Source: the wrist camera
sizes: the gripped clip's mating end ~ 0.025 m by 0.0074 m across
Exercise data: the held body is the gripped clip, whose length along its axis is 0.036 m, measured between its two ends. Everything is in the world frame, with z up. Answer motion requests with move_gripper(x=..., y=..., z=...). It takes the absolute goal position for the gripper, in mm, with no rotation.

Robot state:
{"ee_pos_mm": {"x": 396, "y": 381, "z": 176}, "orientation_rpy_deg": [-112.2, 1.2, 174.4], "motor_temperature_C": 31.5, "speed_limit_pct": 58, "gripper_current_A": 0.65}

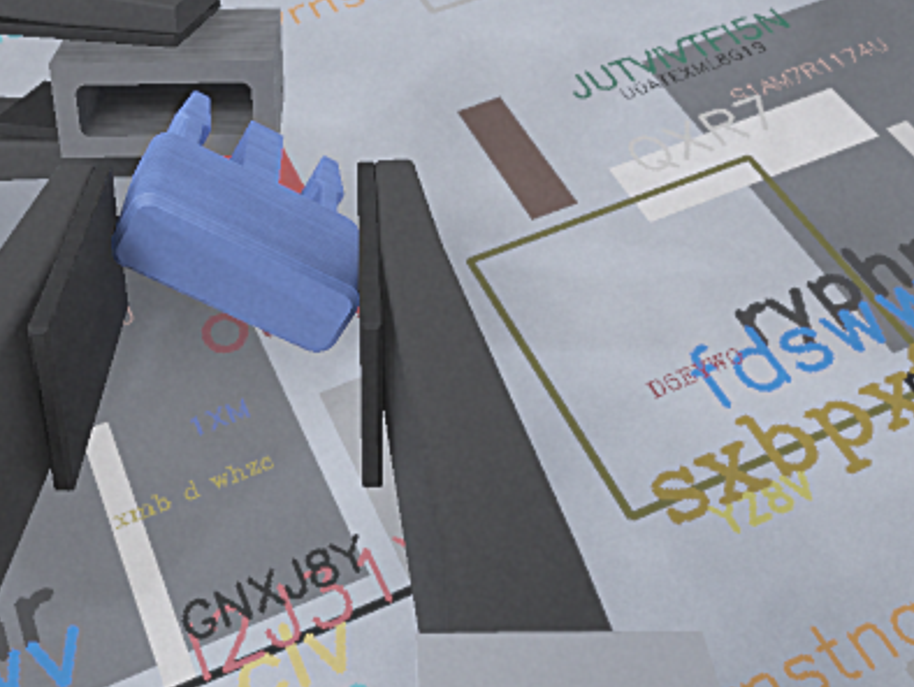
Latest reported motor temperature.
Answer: 31.5 C
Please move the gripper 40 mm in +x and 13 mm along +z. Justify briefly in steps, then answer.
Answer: Now at {"x": 396, "y": 381, "z": 176}
Move by {"x": 40, "y": 0, "z": 13}
x: 396 + 40 = 436
y: 381 + 0 = 381
z: 176 + 13 = 189
Answer: move_gripper(x=436, y=381, z=189)
